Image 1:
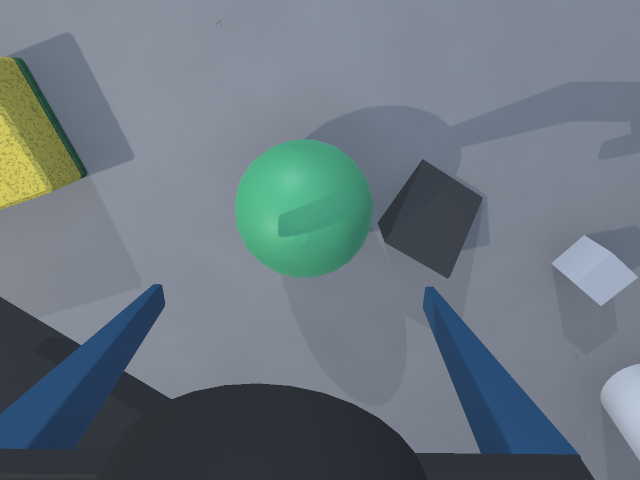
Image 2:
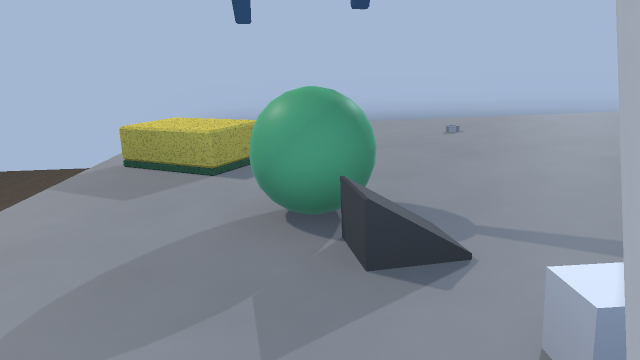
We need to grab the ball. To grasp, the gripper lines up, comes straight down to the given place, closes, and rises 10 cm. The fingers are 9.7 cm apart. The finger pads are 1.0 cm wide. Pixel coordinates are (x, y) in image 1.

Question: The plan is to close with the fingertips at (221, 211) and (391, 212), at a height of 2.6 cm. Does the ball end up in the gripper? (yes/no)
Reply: yes
